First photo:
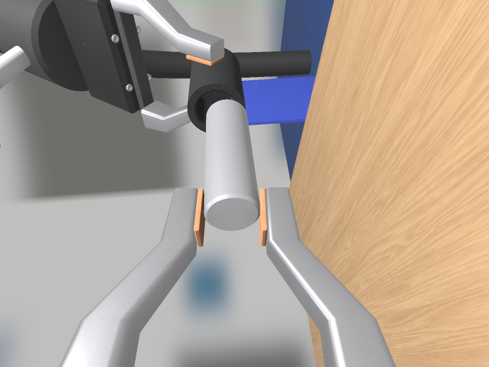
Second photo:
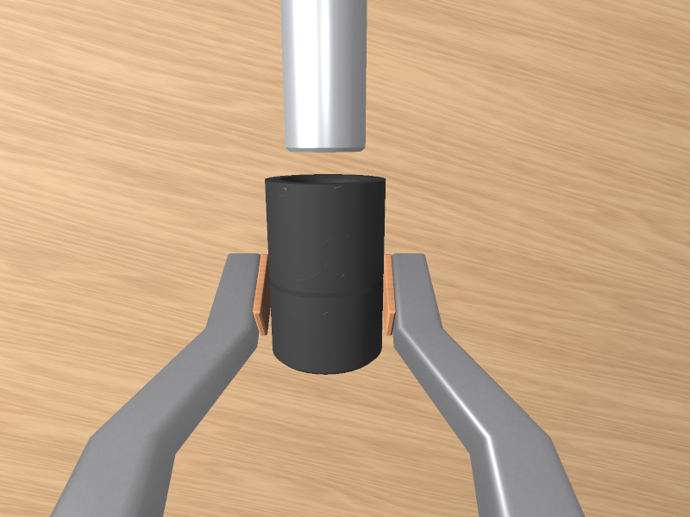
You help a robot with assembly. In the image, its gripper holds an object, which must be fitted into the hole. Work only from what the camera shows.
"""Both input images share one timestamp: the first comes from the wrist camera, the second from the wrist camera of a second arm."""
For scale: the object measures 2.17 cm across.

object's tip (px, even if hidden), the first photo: (226, 116)
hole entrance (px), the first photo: (216, 110)
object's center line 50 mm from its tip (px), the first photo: (230, 182)
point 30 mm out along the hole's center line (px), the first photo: (217, 144)
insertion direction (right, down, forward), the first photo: [-0.07, -0.70, 0.71]
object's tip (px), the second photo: (325, 151)
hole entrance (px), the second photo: (325, 178)
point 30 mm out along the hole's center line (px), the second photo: (324, 55)
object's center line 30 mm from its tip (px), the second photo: (324, 30)
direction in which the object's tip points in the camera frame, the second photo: [0.00, 0.97, 0.26]
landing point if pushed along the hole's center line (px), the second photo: (325, 176)
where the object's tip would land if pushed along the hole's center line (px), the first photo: (226, 109)
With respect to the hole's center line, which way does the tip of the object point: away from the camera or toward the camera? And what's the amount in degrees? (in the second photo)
0°
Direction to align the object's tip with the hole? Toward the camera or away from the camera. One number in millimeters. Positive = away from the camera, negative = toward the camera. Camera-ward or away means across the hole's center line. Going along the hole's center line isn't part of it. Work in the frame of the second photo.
-5.3
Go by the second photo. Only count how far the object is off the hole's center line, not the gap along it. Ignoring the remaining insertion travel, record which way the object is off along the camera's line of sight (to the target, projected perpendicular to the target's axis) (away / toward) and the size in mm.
Away, 5.3 mm
